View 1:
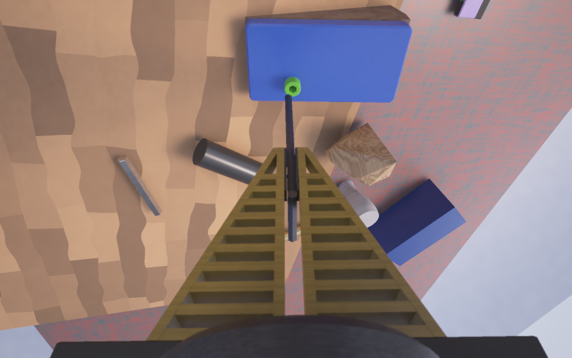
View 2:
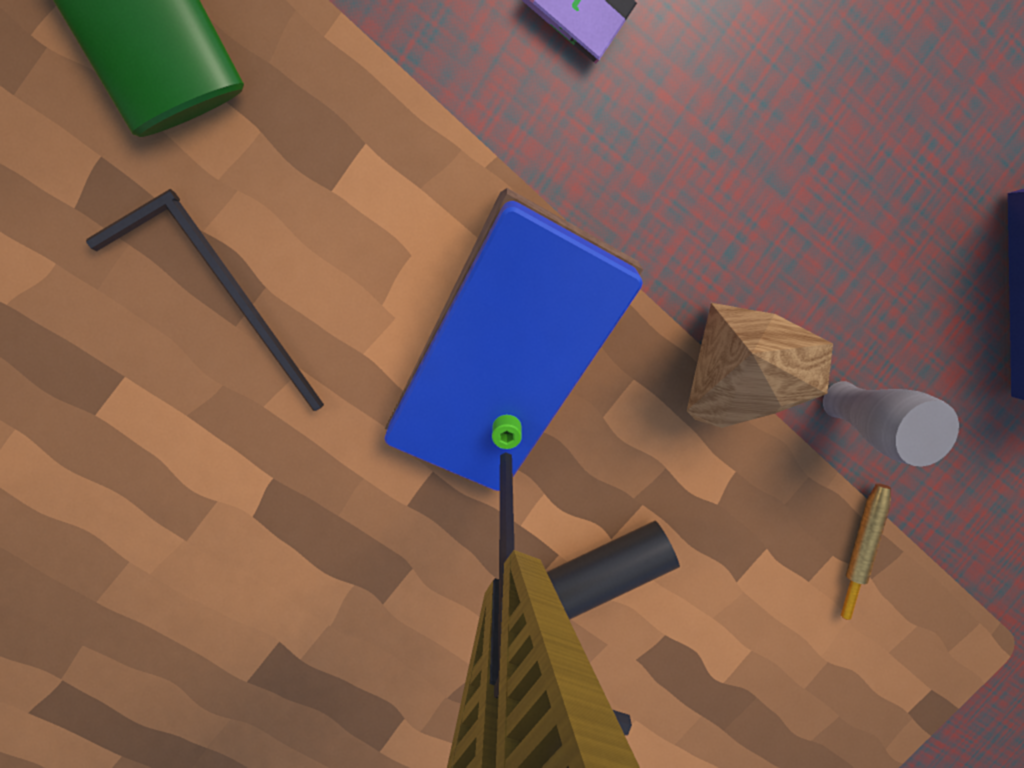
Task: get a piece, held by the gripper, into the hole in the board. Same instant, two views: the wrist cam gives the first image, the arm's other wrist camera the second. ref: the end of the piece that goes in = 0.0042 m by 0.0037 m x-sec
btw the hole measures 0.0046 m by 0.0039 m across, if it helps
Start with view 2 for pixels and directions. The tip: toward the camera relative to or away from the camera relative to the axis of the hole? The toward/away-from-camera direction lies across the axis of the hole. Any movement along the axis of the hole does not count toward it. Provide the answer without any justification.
away

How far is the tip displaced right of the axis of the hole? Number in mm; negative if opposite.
-0.1

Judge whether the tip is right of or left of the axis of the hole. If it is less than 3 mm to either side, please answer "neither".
neither

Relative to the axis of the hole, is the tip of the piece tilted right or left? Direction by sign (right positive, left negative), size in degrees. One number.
-1
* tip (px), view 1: (288, 97)
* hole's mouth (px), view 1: (292, 89)
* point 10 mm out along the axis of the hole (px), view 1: (293, 98)
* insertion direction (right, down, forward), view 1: [-0.01, -0.69, 0.73]
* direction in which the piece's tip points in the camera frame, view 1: [-0.02, -0.69, 0.72]
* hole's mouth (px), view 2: (506, 437)
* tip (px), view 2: (506, 457)
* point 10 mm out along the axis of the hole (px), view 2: (506, 456)
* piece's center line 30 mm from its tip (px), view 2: (506, 525)
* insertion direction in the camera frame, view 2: [0.00, -0.48, 0.88]
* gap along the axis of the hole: 6.5 mm
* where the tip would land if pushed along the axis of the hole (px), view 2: (506, 444)
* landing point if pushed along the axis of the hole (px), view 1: (288, 91)

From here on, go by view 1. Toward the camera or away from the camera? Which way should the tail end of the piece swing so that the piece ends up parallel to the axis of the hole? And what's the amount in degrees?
toward, 1°

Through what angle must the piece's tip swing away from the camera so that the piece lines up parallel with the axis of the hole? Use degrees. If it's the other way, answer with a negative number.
1
